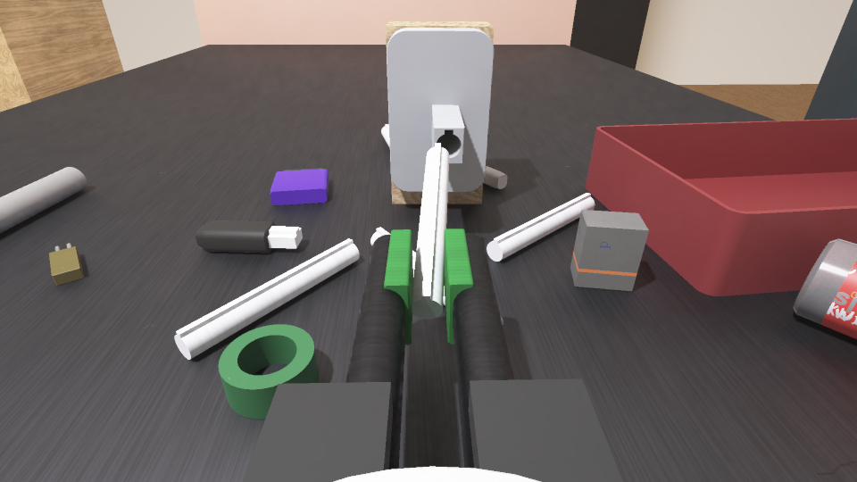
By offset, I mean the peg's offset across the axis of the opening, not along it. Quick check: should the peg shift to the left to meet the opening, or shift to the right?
It should shift to the right.
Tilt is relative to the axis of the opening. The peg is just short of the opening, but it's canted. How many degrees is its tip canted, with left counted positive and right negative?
-6°
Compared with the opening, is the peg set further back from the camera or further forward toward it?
Further back
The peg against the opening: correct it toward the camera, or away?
toward the camera
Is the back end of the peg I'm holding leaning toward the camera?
No.
